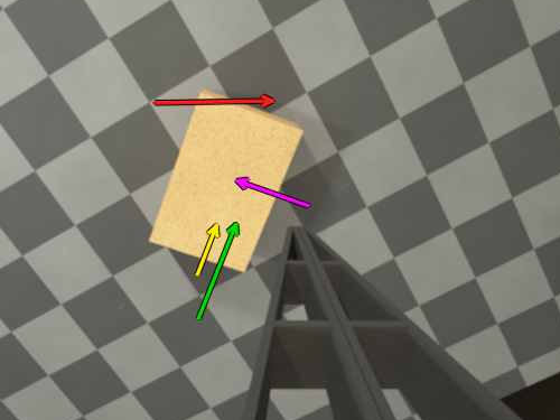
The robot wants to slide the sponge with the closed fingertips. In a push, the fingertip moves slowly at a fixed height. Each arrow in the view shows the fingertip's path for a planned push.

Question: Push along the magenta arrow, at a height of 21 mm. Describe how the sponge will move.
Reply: It slides, and turns counterclockwise by about 15° (seen from above).
